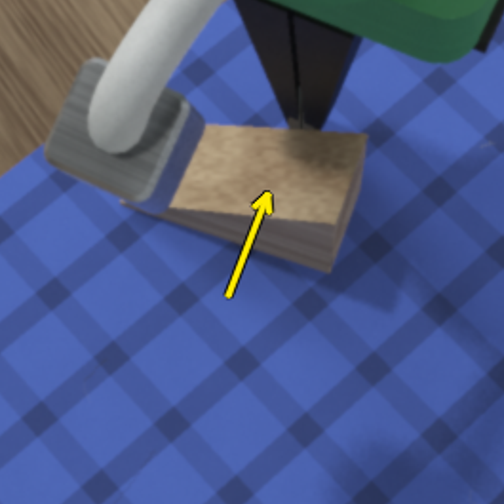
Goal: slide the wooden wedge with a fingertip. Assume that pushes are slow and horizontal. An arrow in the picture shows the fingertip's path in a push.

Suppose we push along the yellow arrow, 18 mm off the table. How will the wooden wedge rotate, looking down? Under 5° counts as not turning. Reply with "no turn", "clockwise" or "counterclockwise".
no turn
